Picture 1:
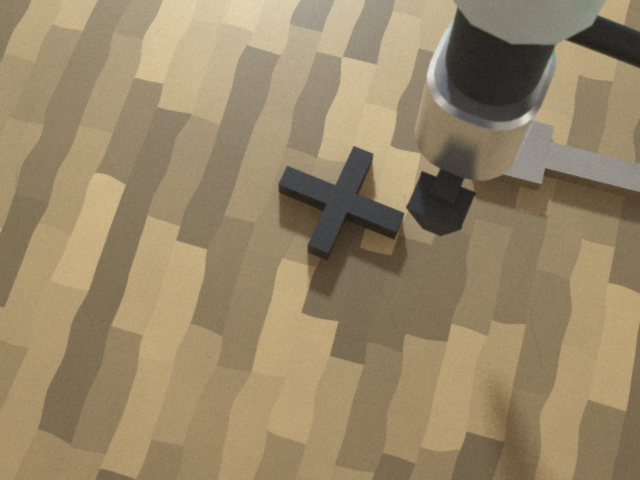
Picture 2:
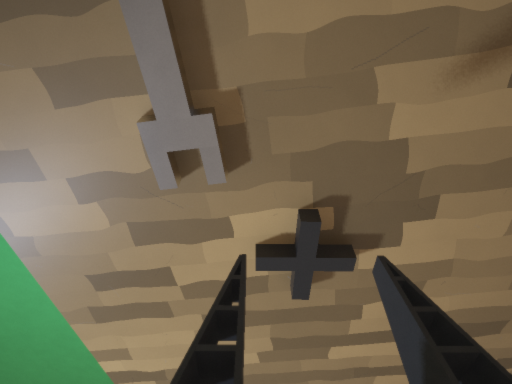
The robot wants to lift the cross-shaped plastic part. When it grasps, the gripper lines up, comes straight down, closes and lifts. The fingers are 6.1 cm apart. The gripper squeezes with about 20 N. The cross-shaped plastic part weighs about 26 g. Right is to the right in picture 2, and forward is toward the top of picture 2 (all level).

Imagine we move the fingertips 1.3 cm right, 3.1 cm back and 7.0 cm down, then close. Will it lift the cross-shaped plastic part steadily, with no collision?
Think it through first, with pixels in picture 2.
Open fingertips: [267, 221] and [351, 222]
Their height above the table: 0.4 cm
Way in: clear.
The fingers overlap it by 1.1 cm from their tips.
Width at the pads: 1.3 cm
Once gripped, the pads press on it head-on.
Weight: about 26 g
Center of mass: [304, 257], 3.2 cm horizontally from the middle of where it's gripped
The pads can hold that.
Answer: Yes
